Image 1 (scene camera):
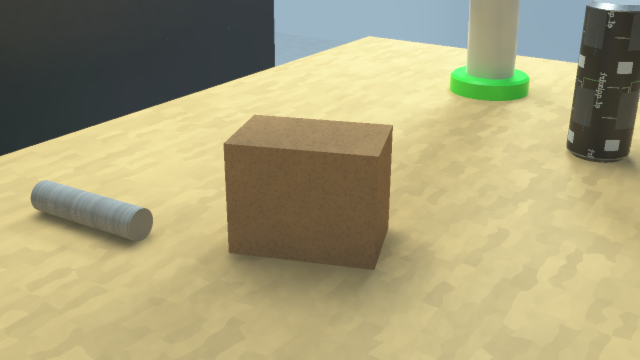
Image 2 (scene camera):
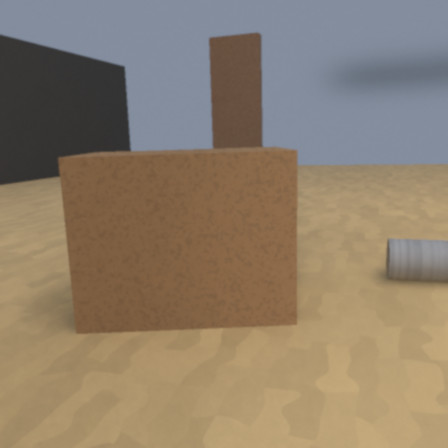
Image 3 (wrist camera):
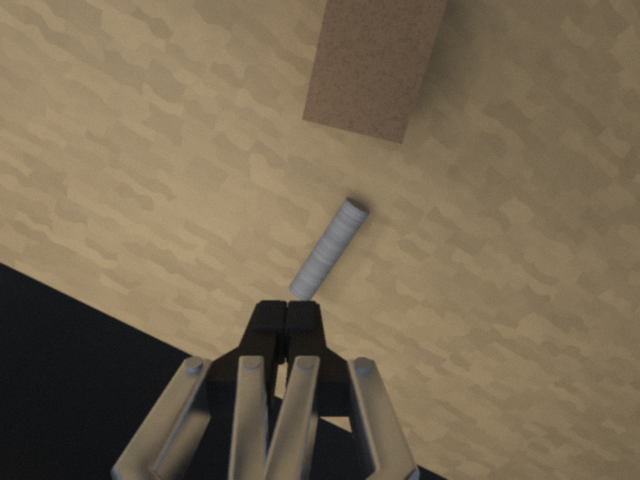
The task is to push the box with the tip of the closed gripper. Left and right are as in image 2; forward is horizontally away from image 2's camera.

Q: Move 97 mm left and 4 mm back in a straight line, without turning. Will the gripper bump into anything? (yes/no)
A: no
